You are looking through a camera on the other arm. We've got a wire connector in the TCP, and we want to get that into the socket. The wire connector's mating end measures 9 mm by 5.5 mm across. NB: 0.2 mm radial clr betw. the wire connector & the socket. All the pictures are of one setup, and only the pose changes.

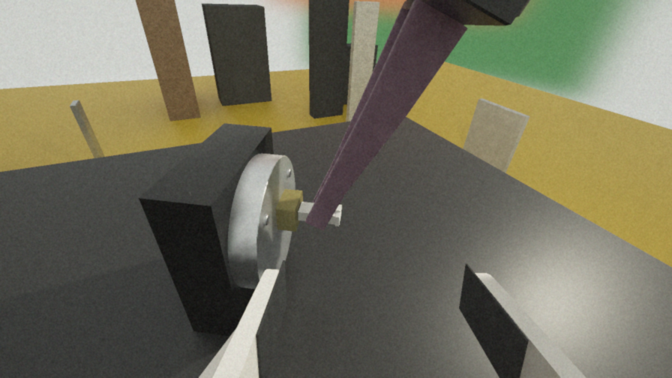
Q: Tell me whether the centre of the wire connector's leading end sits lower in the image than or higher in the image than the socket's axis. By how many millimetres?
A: 0.0 mm
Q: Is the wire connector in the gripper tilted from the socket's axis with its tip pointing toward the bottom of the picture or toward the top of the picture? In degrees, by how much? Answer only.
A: 0.2° up
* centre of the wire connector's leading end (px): [299, 210]

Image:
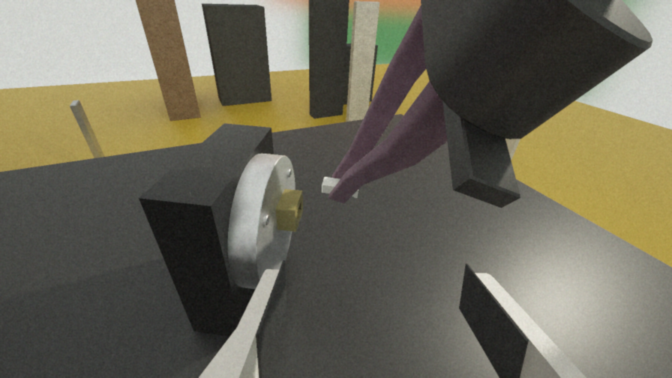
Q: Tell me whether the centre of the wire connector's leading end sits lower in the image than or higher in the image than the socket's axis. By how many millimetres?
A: 16.2 mm higher
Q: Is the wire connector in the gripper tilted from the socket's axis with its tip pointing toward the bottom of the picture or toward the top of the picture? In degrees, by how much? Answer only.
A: 1.1° up
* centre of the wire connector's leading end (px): [322, 184]

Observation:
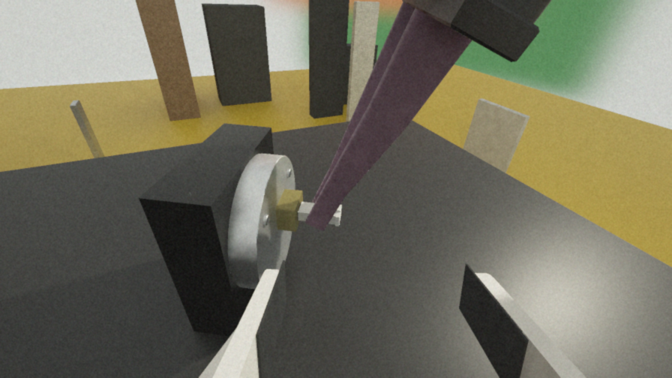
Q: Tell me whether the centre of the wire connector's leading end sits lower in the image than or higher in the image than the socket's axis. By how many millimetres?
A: 0.0 mm
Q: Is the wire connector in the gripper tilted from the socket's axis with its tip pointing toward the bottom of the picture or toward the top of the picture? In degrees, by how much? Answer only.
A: 0.0°
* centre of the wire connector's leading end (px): [299, 210]

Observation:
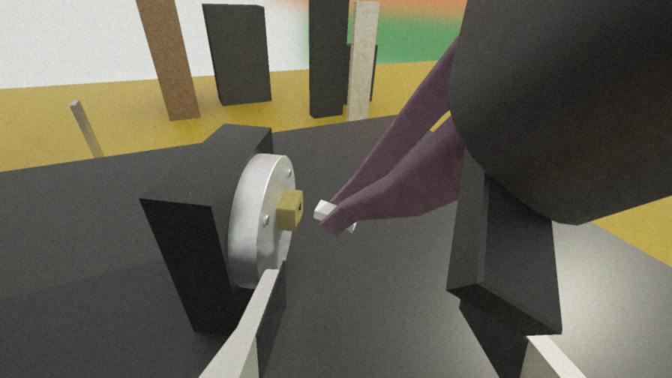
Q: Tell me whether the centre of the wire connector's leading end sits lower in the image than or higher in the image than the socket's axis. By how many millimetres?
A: 2.1 mm higher
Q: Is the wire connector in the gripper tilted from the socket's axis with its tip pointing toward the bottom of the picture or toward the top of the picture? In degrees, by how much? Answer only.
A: 12.7° up
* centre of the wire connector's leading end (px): [317, 208]

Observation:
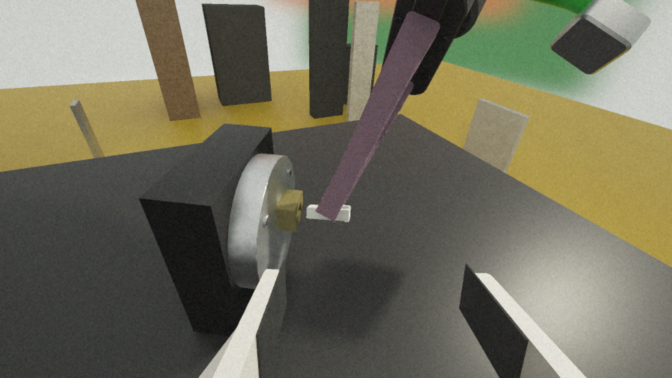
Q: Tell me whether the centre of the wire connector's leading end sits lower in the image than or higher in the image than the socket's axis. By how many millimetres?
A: 0.3 mm higher
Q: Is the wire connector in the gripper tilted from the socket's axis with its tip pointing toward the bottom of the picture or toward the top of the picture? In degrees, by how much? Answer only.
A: 2.2° down
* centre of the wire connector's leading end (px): [308, 211]

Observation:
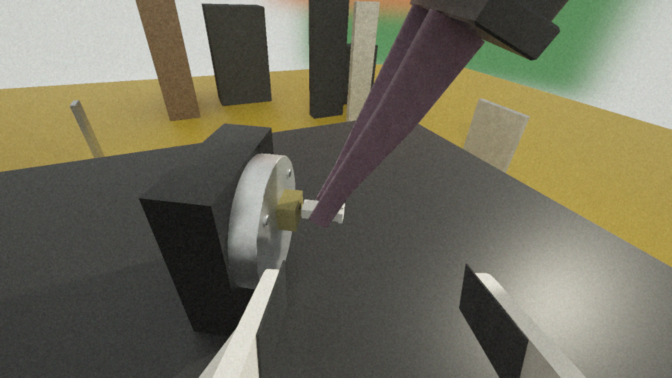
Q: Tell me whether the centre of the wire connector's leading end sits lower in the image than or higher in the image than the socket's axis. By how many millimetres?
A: 1.3 mm higher
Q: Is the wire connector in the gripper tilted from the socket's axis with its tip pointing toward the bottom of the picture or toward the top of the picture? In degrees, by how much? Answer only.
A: 0.8° down
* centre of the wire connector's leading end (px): [302, 208]

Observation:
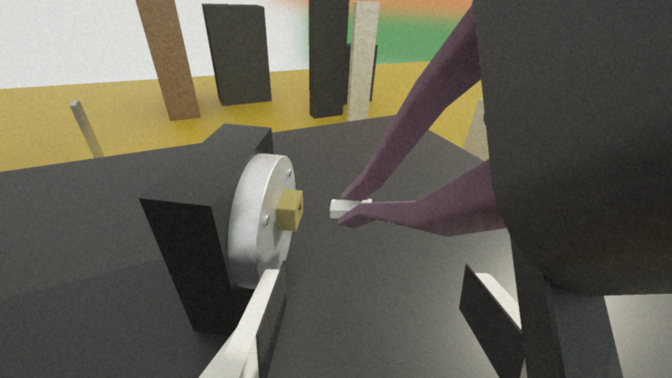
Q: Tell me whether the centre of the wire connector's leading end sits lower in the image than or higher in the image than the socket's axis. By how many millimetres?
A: 2.9 mm higher
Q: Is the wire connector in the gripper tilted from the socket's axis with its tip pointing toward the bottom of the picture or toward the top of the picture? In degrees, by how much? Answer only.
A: 4.8° down
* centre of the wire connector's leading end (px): [330, 208]

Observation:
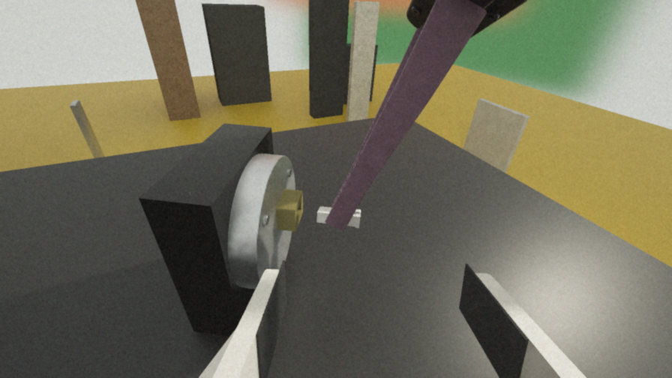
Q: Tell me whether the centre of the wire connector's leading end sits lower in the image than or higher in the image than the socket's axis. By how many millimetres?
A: 0.6 mm lower
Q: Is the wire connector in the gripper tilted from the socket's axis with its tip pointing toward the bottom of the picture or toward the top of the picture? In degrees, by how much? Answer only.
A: 0.0°
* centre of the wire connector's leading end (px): [318, 214]
